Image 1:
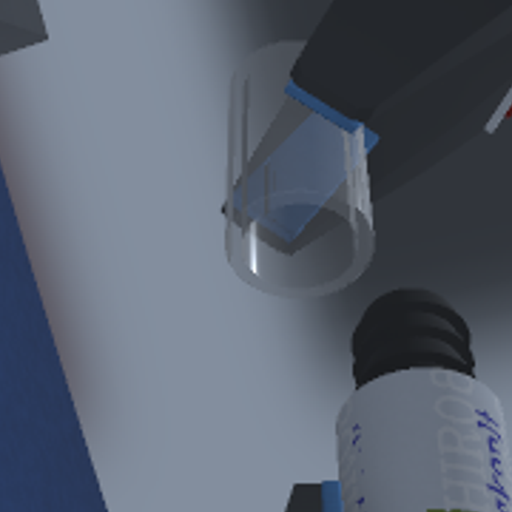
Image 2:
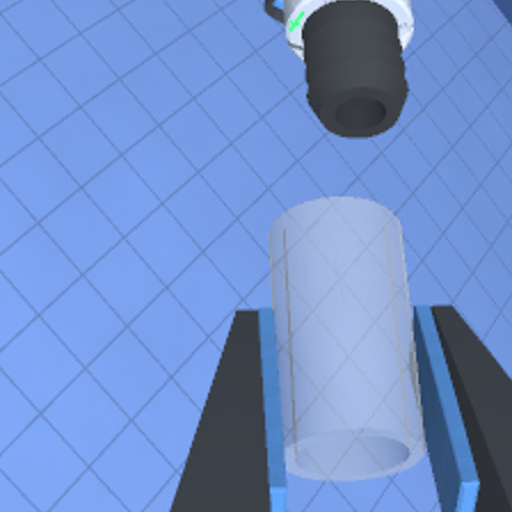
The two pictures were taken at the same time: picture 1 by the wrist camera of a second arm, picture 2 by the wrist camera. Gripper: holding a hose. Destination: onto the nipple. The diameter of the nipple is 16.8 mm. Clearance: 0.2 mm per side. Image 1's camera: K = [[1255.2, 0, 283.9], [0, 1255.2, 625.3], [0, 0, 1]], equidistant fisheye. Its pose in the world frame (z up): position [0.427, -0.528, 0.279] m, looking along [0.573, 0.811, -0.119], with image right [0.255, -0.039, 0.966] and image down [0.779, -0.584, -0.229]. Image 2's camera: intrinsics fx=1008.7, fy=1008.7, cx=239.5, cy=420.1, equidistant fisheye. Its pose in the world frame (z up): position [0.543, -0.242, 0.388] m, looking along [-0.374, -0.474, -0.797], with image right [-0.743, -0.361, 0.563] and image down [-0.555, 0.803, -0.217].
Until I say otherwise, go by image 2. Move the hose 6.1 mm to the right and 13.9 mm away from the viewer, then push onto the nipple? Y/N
No. That move goes the wrong way. Move the hose 6.1 mm to the right and 13.9 mm toward the viewer. Then guide it straight on.
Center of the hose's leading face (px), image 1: (299, 247)
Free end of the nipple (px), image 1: (408, 320)
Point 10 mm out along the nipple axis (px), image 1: (403, 272)
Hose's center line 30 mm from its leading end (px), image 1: (295, 126)
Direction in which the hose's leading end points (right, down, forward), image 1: [0.02, 0.86, -0.51]
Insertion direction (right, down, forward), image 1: [0.02, 0.86, -0.51]
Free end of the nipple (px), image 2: (360, 113)
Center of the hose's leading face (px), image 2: (335, 233)
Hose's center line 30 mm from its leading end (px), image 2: (348, 398)
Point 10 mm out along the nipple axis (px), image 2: (366, 162)
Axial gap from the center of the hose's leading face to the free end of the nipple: 13.7 mm
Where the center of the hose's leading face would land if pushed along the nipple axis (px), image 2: (329, 167)
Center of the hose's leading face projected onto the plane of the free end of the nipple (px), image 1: (302, 312)
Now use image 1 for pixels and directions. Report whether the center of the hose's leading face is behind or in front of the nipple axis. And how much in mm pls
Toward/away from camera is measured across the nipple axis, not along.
In front, 3.1 mm
